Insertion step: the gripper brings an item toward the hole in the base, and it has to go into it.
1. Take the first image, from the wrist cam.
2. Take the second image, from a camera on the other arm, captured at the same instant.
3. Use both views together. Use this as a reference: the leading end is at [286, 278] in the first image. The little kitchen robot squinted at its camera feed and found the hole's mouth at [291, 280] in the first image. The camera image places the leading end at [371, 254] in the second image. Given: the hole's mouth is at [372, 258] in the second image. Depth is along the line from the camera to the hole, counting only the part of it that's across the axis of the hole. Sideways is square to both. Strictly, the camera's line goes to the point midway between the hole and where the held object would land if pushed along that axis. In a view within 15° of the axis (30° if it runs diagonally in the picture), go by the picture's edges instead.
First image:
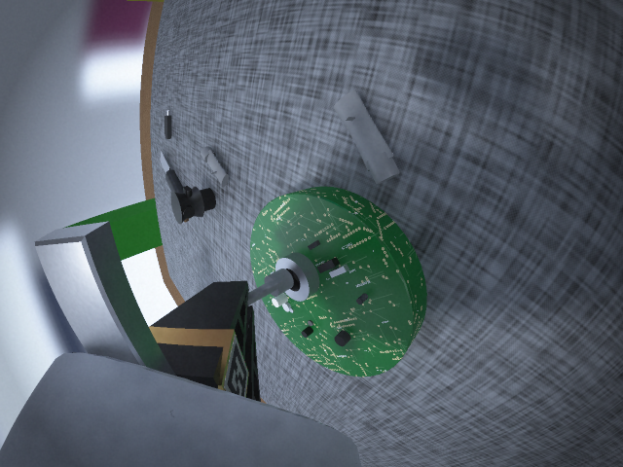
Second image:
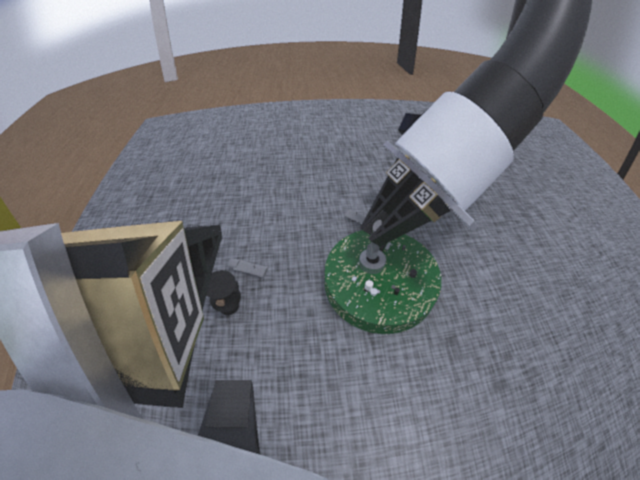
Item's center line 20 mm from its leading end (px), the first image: [254, 296]
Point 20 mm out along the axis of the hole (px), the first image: [260, 297]
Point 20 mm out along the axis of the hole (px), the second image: [375, 244]
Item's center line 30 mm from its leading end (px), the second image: [375, 232]
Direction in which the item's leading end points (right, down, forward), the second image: [0.01, 0.66, 0.75]
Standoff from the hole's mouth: 2.8 mm
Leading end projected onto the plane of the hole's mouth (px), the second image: [371, 256]
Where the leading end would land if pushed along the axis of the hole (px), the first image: [290, 275]
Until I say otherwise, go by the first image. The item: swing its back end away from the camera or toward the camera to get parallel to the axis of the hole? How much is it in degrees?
Toward, 1°
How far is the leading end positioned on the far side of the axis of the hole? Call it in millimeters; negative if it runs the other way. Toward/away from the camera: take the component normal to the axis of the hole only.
-1.6
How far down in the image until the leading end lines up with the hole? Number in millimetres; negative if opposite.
2.1
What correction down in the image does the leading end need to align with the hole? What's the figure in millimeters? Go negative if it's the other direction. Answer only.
2.1
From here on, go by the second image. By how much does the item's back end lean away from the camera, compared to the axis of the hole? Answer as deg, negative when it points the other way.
-1
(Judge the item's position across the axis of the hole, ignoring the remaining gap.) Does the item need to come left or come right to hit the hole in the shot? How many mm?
Right, 1.7 mm
